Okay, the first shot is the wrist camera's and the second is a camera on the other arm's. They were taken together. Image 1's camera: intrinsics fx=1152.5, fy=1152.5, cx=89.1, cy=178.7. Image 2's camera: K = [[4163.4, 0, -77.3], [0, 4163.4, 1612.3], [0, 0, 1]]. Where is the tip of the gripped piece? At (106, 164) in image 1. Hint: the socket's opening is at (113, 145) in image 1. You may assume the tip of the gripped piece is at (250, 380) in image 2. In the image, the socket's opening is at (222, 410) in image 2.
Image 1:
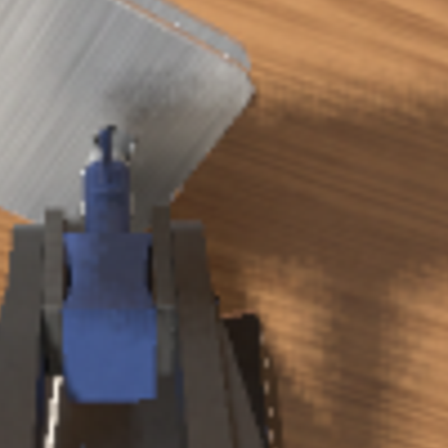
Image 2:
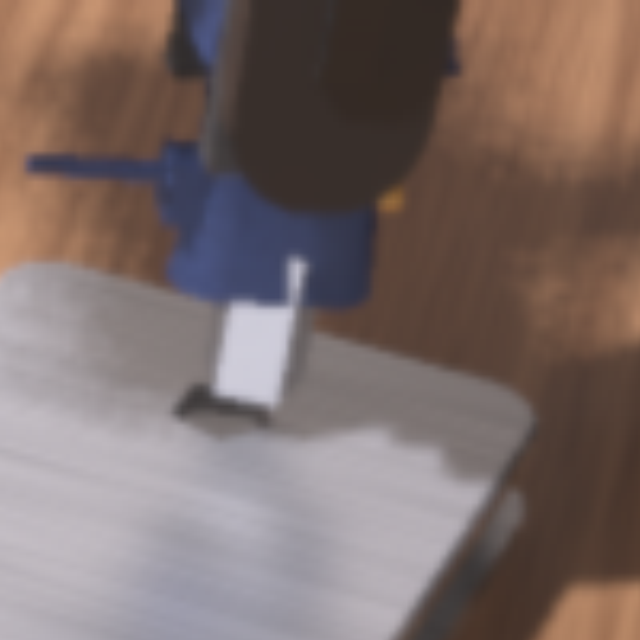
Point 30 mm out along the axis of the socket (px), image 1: (102, 286)
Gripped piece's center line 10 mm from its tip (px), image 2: (278, 231)
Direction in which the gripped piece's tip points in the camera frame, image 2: [-0.12, 0.71, 0.69]
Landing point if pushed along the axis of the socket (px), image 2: (246, 417)
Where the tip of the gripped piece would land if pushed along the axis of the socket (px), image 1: (107, 153)
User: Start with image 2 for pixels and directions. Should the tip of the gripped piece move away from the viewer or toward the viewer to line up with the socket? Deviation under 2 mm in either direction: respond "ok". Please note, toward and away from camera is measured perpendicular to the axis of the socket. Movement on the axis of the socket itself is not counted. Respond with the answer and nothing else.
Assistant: ok
